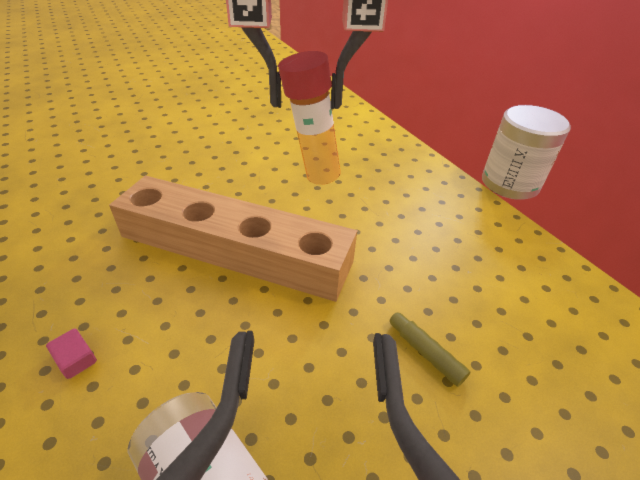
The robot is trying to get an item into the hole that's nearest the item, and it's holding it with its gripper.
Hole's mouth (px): x=315, y=242
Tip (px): x=323, y=175
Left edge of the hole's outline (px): x=298, y=242
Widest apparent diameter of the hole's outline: 33 px
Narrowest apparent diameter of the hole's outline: 22 px
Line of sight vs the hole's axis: 46.9 degrees
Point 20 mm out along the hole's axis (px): x=316, y=219
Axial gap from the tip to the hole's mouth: 52.8 mm
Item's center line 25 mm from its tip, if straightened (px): x=325, y=135
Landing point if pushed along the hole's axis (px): x=320, y=243

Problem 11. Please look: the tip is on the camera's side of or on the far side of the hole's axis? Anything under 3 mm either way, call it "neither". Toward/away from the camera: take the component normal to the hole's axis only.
neither

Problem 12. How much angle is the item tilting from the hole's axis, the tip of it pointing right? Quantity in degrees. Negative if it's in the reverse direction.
11.0

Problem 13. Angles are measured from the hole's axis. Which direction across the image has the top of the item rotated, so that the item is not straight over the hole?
Left

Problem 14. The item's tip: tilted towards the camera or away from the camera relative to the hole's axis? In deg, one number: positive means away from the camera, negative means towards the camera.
1.7

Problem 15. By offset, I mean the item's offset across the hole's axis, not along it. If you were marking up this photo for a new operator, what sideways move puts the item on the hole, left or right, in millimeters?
Left, 3.5 mm

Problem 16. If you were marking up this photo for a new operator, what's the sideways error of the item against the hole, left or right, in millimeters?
Right, 3.5 mm
